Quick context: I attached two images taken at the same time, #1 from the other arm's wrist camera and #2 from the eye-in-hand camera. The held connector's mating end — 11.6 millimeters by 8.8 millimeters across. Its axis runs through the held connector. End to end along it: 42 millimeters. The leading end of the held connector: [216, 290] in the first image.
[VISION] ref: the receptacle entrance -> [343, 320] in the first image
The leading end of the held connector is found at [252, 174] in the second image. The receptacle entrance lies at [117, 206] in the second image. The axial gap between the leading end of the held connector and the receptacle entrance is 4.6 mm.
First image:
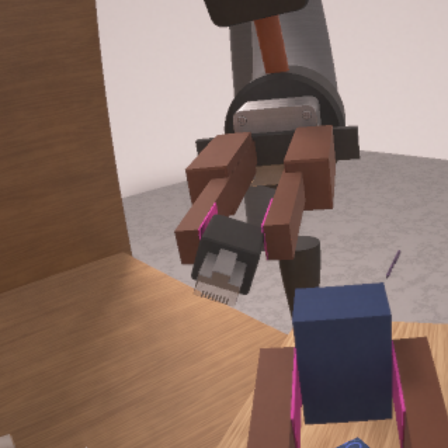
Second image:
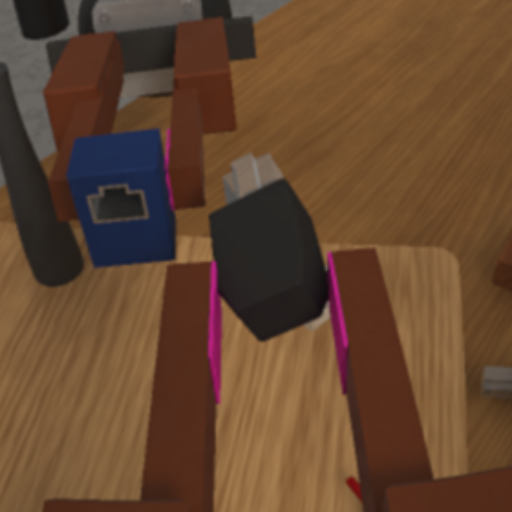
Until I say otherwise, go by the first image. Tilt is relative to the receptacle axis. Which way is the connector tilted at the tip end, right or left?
Right
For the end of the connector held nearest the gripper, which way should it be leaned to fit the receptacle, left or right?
right
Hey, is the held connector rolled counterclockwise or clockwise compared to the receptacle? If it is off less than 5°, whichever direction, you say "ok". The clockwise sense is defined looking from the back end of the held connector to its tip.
Counterclockwise
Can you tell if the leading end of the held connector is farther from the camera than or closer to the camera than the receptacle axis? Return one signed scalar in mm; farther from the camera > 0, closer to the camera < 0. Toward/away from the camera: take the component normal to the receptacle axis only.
-1
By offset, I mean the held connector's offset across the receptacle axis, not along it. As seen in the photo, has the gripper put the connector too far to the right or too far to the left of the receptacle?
It has put it too far to the left.
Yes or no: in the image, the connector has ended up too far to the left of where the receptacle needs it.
Yes
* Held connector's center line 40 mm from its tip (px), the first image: [235, 236]
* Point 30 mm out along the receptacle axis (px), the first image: [339, 270]
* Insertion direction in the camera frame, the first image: [-0.04, 0.37, -0.93]
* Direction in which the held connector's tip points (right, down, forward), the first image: [-0.01, 0.36, -0.93]
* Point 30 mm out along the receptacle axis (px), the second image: [108, 297]
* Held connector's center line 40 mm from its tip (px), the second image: [278, 305]
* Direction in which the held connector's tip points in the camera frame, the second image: [-0.06, -0.53, 0.84]
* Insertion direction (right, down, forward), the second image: [-0.04, -0.53, 0.85]
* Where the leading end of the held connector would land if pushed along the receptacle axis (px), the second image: [250, 162]
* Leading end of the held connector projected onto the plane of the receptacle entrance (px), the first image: [213, 299]
